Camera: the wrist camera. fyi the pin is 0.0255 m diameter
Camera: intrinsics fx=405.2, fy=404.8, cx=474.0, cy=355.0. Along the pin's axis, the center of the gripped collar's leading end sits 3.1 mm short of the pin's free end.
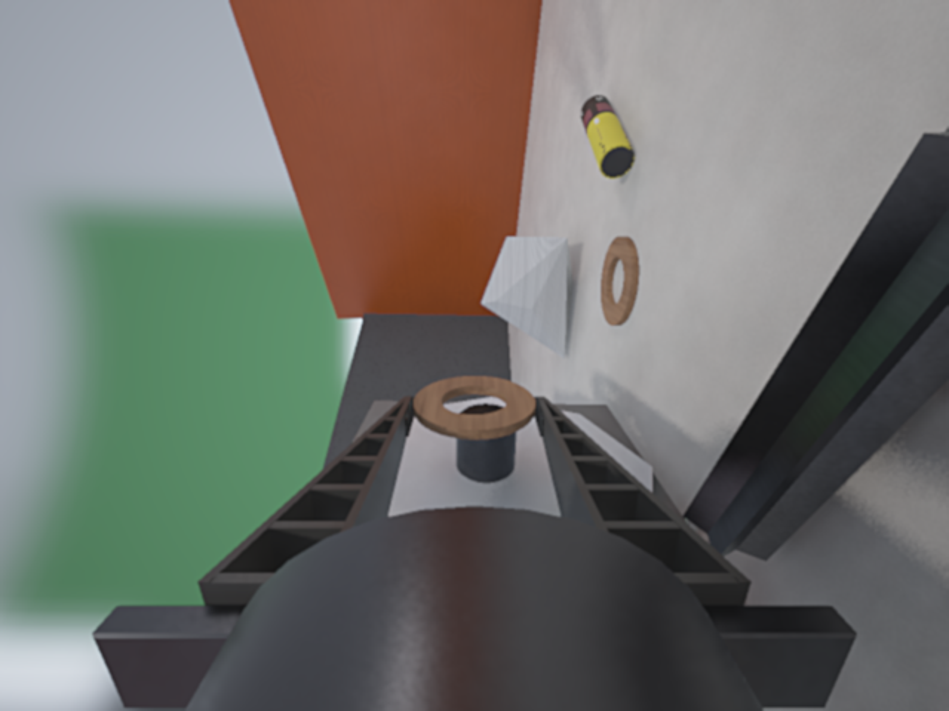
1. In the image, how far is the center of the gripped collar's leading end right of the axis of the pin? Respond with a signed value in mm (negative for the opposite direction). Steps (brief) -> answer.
Leading end at (474, 408), pin at (487, 414)
Gap along the axis ≈ 3.1 mm
Pushed straight on, it lands at (474, 415)
Its miss has a component of 12.6 px left
Scale that way ≈ 2.42 px/mm
Offset = 12.6 / 2.42 = 5.2 mm
So: -5.2
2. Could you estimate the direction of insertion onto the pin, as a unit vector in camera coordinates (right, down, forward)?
[-0.02, 0.94, 0.33]
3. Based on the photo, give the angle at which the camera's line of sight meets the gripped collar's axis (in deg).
63°
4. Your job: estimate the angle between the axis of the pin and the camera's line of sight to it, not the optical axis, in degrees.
62°
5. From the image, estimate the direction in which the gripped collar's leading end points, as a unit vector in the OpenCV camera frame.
[0.00, 0.94, 0.34]
